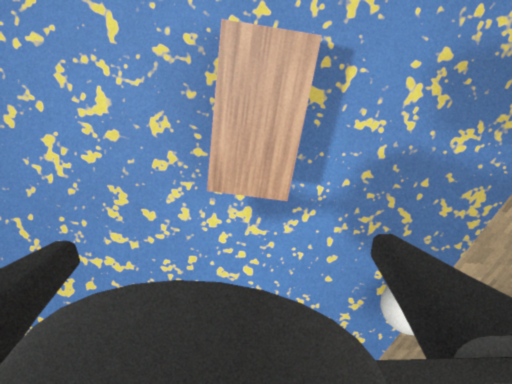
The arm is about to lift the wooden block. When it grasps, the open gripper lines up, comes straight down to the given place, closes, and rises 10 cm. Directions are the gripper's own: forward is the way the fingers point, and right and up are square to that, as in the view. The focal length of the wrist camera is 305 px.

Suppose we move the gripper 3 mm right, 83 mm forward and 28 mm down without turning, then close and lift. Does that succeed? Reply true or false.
false

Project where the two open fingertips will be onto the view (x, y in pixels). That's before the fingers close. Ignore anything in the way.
(164, 208) and (323, 205)
